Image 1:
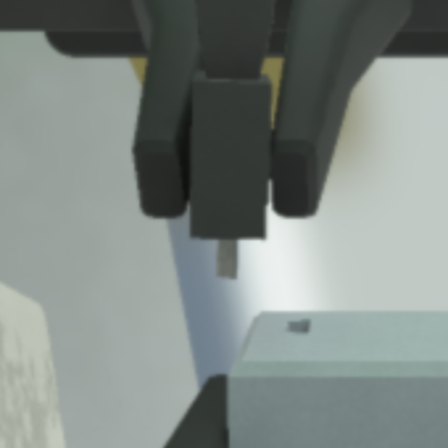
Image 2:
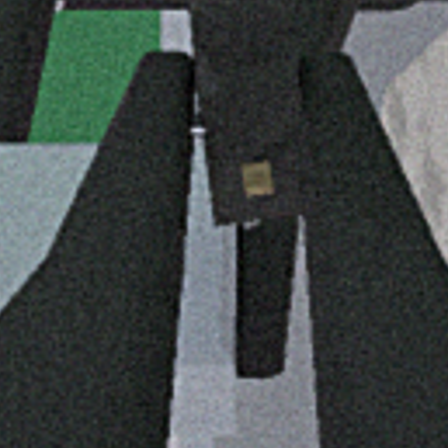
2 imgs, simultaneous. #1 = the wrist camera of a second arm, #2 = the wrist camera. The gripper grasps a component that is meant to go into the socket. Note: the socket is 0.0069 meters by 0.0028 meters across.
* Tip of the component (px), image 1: (226, 271)
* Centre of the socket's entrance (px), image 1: (297, 326)
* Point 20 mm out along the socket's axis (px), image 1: (296, 162)
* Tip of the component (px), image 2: (252, 201)
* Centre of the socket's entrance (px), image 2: (171, 268)
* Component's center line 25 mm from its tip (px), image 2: (238, 16)
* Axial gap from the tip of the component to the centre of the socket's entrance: 7 mm
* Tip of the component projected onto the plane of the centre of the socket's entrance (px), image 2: (252, 242)
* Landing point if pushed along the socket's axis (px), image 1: (227, 332)
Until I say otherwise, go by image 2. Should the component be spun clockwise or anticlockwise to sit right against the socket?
clockwise
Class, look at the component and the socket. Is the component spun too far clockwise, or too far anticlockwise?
anticlockwise
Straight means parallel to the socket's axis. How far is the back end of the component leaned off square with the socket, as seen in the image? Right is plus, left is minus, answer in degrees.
-3°
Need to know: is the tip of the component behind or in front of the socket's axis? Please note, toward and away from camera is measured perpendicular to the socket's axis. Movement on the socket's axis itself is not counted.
Behind
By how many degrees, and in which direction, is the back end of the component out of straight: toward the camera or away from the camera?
5°, away from the camera
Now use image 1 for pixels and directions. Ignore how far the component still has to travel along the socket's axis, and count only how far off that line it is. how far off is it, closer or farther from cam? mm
closer, 2 mm
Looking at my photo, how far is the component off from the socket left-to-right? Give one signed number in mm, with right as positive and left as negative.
-8 mm
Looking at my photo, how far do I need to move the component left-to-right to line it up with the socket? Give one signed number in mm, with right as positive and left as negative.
+8 mm
